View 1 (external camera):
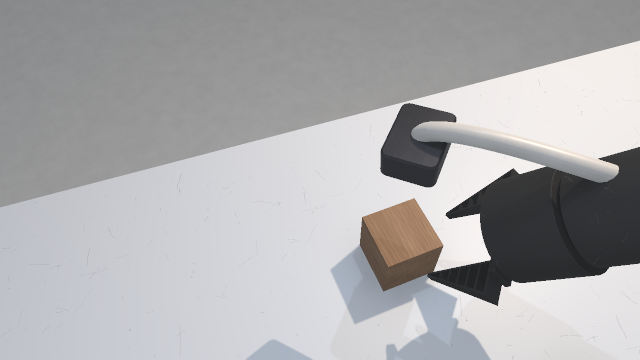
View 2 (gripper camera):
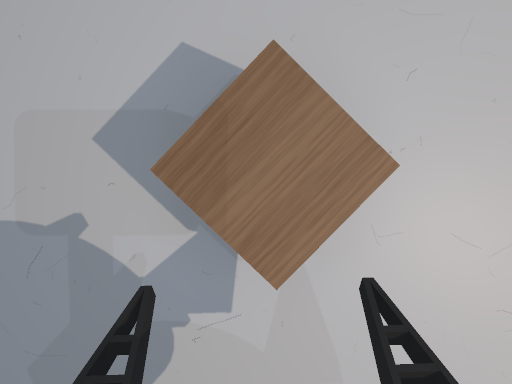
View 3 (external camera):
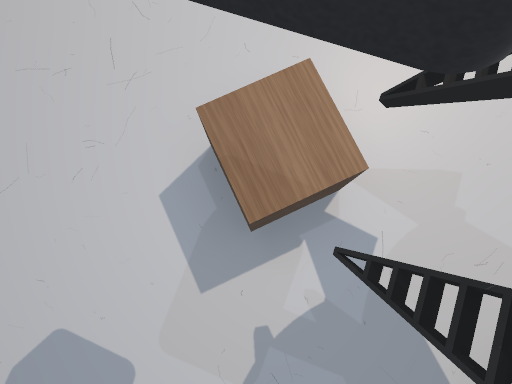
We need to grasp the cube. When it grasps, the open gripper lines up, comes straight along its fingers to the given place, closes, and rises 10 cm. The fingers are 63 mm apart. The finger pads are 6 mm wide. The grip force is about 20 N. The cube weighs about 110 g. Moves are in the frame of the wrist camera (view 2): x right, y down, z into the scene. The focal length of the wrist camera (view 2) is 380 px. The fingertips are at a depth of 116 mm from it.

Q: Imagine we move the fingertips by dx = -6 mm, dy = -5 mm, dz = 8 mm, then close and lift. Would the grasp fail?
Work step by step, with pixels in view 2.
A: Open fingertips: (140, 270) and (334, 263)
Their height above the table: 58 mm
Way in: clear.
The fingers overlap it by 1 mm from their tips.
They meet a corner or a slope.
That's too steep for friction to hold.
Answer: Yes.

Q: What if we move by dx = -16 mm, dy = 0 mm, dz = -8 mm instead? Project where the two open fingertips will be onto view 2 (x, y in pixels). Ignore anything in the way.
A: (89, 298) and (311, 290)

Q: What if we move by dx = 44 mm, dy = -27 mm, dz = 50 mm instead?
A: (285, 199) and (430, 194)
